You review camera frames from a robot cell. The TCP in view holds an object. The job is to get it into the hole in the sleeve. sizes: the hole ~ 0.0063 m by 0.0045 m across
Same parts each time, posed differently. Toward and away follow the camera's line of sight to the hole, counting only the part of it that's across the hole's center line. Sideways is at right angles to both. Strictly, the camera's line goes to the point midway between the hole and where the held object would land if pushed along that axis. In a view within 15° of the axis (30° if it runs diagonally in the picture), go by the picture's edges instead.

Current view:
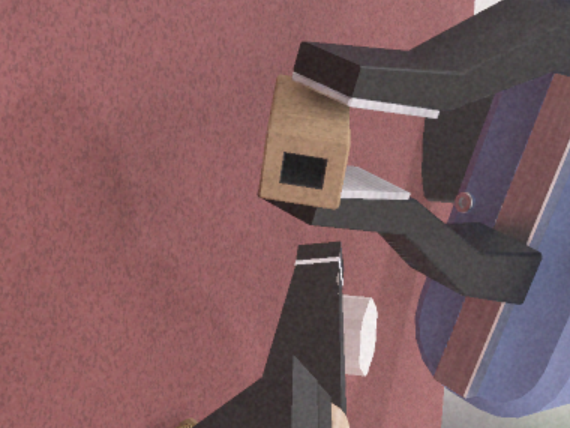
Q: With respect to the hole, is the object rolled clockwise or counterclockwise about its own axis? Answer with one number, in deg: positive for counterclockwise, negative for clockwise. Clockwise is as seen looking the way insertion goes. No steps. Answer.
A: 17
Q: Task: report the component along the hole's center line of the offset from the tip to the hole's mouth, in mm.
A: 28.5 mm

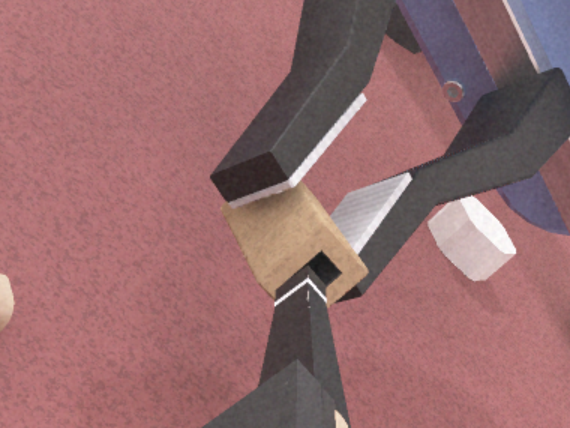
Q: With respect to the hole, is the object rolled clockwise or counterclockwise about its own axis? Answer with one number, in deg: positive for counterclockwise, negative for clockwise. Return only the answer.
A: 0
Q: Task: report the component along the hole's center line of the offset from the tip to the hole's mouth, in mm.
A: 7.1 mm

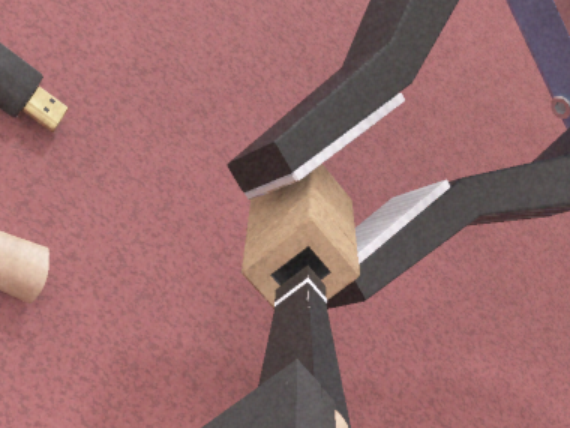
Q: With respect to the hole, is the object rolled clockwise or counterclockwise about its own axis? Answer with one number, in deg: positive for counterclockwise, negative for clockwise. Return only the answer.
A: 0
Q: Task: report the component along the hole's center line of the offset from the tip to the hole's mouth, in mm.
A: 4.3 mm

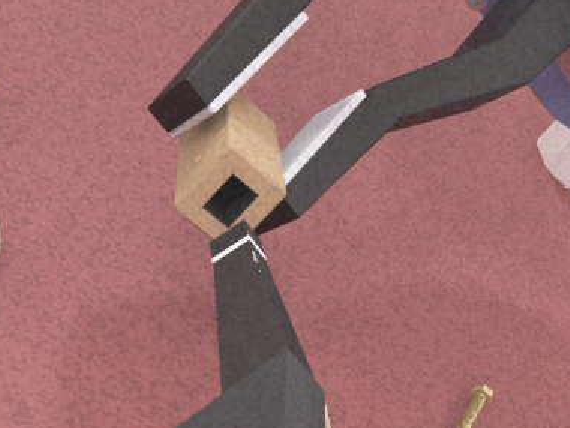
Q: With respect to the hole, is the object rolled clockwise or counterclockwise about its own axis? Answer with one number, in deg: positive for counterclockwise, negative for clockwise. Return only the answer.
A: -14
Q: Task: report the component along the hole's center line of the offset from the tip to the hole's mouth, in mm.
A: 16.8 mm
